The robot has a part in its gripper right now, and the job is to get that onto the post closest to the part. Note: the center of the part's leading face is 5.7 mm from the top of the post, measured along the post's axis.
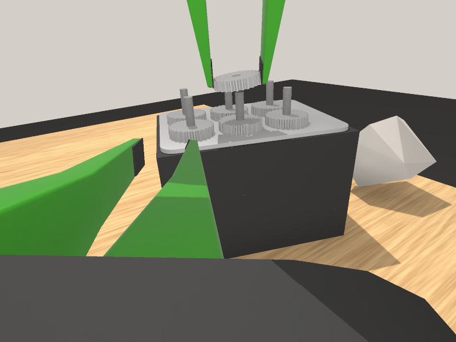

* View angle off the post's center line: 79.9 degrees
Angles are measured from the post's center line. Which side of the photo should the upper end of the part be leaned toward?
The right.
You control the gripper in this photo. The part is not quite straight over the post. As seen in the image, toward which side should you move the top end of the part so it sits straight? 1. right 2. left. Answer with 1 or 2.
1
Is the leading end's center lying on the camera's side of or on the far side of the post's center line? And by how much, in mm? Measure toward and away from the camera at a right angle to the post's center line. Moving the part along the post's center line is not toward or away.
Can't tell exactly from this view: probably between 14 mm to the camera's side and 5 mm to the far side. A closer look or another angle would help.
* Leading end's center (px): (237, 85)
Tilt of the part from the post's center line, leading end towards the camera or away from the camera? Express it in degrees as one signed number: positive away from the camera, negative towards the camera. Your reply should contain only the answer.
+3.3
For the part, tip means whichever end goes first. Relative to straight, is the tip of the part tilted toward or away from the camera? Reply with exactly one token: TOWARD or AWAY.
AWAY
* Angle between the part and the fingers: 17.4 degrees
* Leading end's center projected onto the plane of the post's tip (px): (237, 92)
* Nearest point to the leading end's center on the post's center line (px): (238, 84)
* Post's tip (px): (239, 91)
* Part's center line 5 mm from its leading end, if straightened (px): (237, 79)
